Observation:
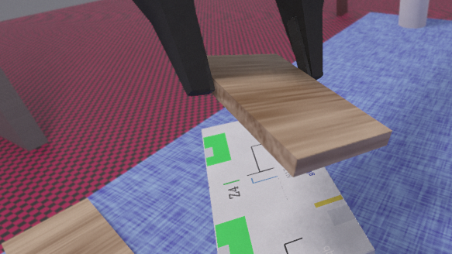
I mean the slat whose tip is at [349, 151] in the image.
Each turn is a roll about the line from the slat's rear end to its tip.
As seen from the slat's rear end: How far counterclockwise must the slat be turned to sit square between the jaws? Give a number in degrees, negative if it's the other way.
-2.3
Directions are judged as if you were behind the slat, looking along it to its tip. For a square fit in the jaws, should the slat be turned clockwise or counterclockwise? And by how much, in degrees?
clockwise, 2.3°
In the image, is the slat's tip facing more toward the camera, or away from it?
toward
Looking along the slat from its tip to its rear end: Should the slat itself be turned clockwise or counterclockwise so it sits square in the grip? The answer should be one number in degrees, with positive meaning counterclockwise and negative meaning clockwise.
2.3
